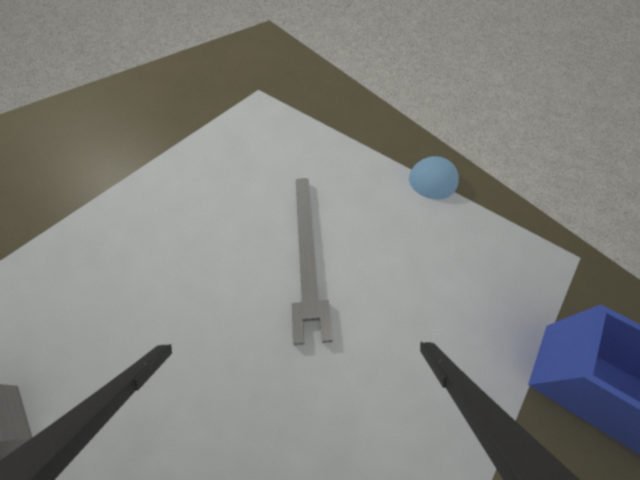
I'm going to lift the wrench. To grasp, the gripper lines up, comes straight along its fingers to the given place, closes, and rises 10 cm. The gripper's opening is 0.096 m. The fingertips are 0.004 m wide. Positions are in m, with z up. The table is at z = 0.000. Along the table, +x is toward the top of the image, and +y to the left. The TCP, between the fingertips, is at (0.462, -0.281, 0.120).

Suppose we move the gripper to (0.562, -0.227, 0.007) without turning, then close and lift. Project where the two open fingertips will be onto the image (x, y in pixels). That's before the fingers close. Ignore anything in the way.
(196, 254) and (304, 253)

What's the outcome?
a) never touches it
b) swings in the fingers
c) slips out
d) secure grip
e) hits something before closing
e

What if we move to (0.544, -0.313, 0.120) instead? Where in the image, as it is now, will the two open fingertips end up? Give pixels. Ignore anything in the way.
(273, 185) and (454, 183)

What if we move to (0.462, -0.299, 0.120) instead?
(219, 348) and (467, 346)

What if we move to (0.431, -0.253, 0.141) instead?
(7, 450) and (357, 447)

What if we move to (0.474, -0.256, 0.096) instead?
(150, 331) and (349, 329)
